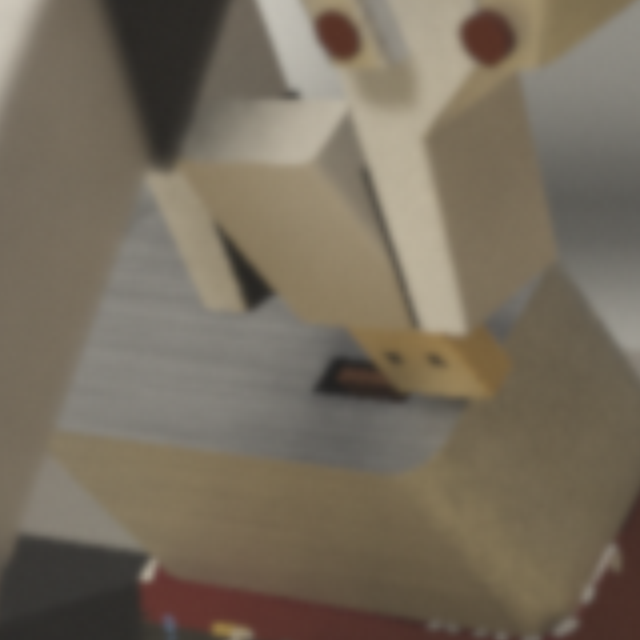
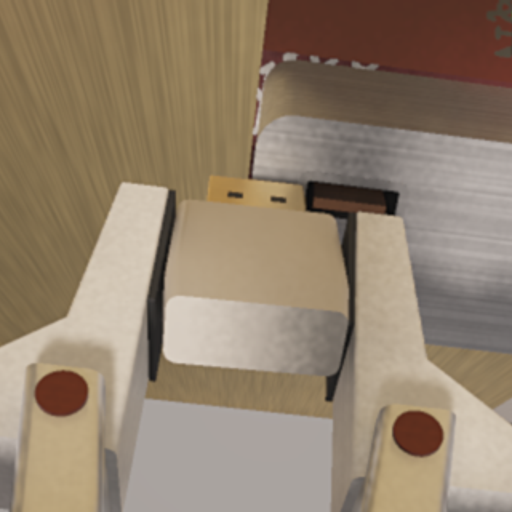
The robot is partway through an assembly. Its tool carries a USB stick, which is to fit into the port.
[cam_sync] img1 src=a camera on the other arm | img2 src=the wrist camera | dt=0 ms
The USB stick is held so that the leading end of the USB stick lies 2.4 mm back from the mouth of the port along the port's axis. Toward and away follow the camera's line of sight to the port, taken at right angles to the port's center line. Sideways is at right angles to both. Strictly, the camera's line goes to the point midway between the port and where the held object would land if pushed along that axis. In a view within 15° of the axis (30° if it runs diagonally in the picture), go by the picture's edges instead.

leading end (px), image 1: [456, 378]
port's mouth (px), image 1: [369, 380]
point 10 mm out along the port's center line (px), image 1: [317, 316]
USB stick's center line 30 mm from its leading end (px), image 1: [286, 165]
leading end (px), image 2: [254, 196]
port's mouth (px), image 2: [350, 202]
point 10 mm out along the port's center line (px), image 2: [355, 233]
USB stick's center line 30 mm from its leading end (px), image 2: [254, 314]
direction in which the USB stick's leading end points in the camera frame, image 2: [-0.02, -0.57, 0.82]
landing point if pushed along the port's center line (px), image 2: [255, 189]
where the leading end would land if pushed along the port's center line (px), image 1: [468, 393]
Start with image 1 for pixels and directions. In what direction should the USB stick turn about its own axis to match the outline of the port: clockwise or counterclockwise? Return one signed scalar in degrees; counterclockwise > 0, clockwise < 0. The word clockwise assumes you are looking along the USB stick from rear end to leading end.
0
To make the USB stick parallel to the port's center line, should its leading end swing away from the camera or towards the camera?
away
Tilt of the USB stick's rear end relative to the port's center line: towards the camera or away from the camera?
away
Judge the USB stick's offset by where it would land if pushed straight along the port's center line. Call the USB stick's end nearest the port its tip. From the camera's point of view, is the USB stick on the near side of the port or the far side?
The near side.
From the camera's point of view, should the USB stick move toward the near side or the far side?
Toward the far side.
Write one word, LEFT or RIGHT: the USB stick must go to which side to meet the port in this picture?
LEFT
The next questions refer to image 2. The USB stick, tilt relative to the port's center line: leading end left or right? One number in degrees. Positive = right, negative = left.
-2
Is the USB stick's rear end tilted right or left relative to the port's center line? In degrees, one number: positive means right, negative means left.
2
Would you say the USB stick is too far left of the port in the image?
Yes
